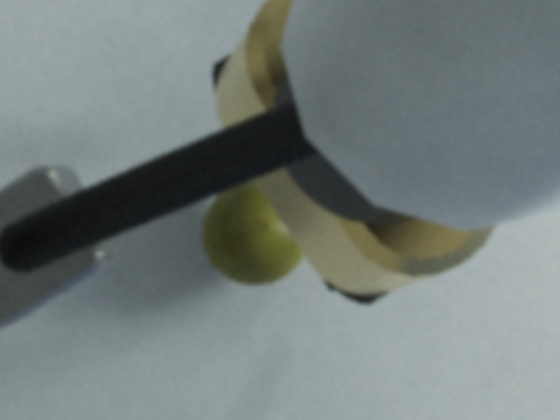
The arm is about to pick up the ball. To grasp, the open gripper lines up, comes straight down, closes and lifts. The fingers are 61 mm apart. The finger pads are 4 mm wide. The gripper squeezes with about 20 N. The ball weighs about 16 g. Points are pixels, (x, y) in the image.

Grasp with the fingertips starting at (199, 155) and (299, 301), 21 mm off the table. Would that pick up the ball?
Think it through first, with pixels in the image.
Way in: clear.
The fingers overlap it by 16 mm from their tips.
Width at the pads: 35 mm
Once gripped, the pads press on it about 10° from head-on.
Weight: about 16 g
Center of mass: (255, 232), 2 mm horizontally from the middle of where it's gripped
The pads can hold that.
Answer: Yes.
